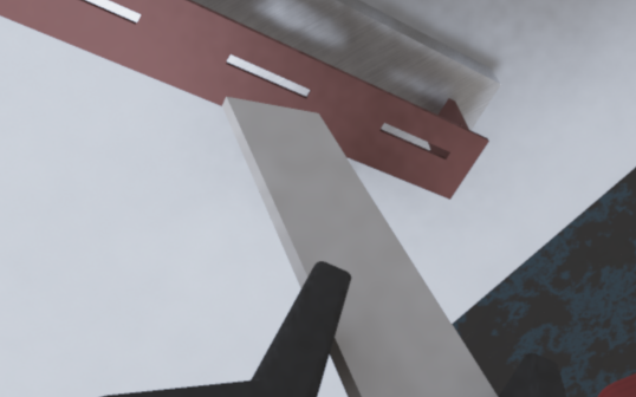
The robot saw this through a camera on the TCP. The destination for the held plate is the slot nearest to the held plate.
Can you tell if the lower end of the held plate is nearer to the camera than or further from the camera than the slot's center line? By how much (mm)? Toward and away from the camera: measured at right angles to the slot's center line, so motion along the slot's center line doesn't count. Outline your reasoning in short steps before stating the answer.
Leading end at (272, 109), slot at (269, 77)
Gap along the axis ≈ 28.0 mm
Pushed straight in, it lands at (277, 65)
Its miss has a component of 13.2 px nearer to the camera
Scale that way ≈ 3.31 px/mm
Offset = 13.2 / 3.31 = 4.0 mm
=> Nearer, 4.0 mm

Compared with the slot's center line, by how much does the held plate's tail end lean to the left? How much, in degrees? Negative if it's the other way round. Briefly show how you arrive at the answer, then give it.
Leading end at (272, 109)
50 mm back along its center line: (350, 254)
If it were straight, that would be at (258, 241)
The difference has a component of 95.4 px to the right
At about 5.88 px/mm, that's 95.4 / 5.88 = 16.2 mm
Its tail end leans asin(16.2 / 50) = 19° that way, so its leading end points to the left
=> -19

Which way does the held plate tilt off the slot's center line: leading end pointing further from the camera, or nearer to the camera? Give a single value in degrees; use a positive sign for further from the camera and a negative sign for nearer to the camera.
-5

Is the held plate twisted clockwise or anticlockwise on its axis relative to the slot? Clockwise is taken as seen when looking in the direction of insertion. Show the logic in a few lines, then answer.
Across its leading end, its midline runs from (223, 101) to (316, 117)
Matched to the slot, that would run from (225, 97) to (314, 120)
So it's rolled about 4° anticlockwise
=> Anticlockwise
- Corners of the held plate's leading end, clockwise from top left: (226, 96), (318, 113), (314, 121), (221, 105)
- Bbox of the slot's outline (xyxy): [225, 54, 311, 99]
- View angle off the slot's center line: 23 degrees
